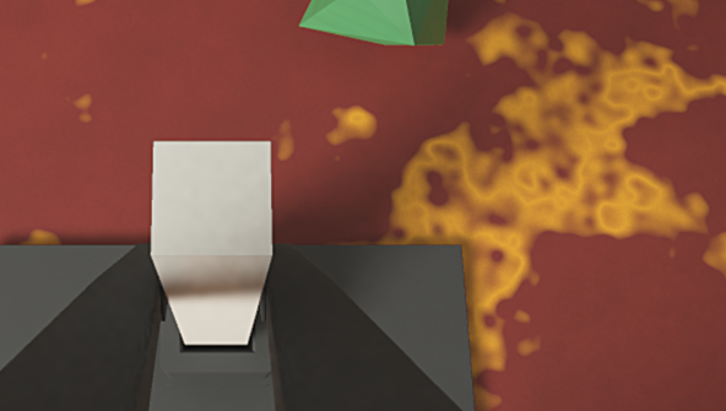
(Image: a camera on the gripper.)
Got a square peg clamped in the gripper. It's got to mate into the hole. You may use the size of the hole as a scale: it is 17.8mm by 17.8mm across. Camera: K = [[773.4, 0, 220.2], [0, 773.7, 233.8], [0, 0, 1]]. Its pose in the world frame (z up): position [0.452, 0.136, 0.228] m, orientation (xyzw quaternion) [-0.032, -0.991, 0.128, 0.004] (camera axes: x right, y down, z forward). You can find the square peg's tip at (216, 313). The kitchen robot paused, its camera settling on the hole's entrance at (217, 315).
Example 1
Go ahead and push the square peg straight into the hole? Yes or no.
Yes. It's lined up and straight, so guide it straight in.
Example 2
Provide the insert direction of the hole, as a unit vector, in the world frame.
[0.00, 0.00, -1.00]
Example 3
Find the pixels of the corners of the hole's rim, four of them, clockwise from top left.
(183, 281), (251, 281), (252, 349), (182, 349)
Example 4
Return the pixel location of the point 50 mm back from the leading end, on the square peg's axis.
(214, 273)
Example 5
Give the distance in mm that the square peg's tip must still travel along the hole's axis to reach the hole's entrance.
Hard to tell from nearly end-on: roughly 0 to 14 mm. A look from the side would help.
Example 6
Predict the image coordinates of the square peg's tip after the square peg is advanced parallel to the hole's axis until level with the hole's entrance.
(216, 314)
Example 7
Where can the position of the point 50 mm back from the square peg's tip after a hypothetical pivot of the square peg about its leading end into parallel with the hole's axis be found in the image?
(214, 273)
